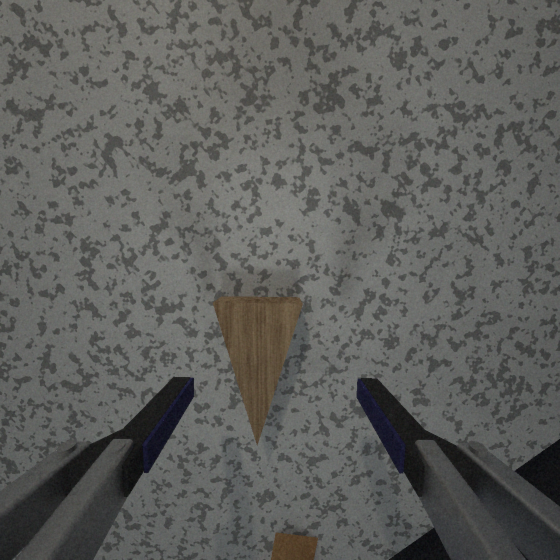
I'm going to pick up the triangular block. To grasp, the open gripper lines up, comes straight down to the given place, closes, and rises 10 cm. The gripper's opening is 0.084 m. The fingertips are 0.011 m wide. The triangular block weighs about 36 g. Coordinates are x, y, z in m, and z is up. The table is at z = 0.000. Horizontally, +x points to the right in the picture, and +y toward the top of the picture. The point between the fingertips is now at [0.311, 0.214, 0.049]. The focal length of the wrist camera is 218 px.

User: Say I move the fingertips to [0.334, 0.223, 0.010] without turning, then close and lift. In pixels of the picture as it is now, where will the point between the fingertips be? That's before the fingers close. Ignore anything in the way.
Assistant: [308, 341]

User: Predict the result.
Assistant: A finger hits the triangular block on the way in.

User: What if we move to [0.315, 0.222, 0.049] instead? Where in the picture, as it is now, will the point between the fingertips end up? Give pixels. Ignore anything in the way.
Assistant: [283, 373]

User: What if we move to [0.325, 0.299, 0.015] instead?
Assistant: [297, 228]

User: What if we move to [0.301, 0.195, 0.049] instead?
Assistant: [255, 421]
